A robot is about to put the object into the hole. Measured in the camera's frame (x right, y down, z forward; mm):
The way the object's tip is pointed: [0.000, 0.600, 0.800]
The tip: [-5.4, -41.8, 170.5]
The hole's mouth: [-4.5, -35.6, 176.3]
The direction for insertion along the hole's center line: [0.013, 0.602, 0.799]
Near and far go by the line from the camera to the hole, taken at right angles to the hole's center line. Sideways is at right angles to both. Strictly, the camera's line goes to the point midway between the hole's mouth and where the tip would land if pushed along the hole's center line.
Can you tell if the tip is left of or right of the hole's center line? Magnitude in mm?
1 mm left
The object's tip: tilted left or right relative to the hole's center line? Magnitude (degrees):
1° left
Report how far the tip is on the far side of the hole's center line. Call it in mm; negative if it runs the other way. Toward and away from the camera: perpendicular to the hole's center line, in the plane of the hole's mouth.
+1
